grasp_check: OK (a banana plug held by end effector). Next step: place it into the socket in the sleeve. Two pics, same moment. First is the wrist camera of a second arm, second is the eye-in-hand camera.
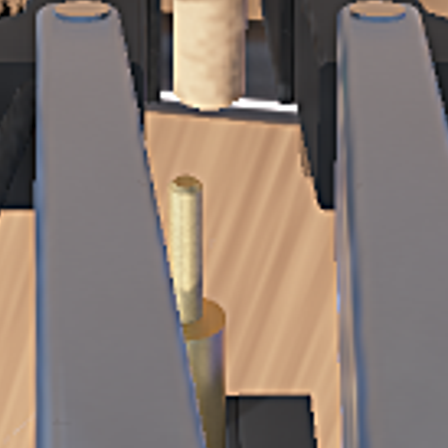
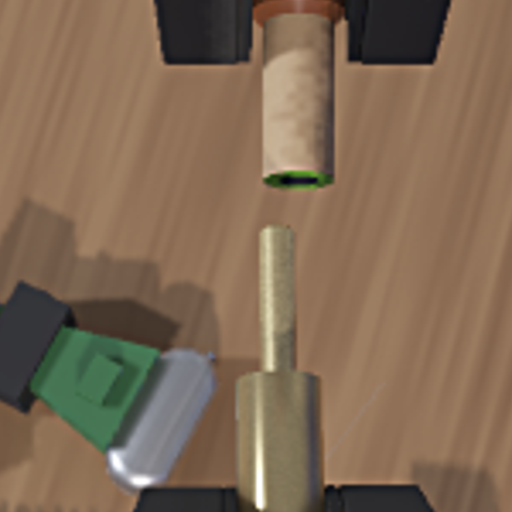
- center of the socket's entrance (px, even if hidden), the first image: x=208, y=89
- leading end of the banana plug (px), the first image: x=185, y=181
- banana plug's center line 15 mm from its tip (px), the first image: x=186, y=295
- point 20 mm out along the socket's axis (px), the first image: x=207, y=227
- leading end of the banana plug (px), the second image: x=276, y=228
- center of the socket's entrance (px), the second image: x=298, y=180
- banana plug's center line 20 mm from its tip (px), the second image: x=279, y=399
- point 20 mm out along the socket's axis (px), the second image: x=299, y=348
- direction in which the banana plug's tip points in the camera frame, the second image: [-0.01, -0.96, 0.29]
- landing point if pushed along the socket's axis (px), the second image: x=276, y=162
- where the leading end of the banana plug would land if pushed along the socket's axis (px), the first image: x=186, y=125

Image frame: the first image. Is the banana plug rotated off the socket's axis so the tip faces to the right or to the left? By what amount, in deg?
1 degree left

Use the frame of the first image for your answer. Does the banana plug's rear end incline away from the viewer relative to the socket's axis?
no

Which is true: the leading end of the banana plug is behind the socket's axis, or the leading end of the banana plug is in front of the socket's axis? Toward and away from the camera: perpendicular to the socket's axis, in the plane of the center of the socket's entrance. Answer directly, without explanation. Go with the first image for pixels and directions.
in front

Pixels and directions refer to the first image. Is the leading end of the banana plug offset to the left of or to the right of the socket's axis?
left

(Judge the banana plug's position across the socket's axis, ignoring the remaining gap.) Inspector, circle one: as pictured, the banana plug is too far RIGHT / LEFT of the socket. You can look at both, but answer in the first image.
Left
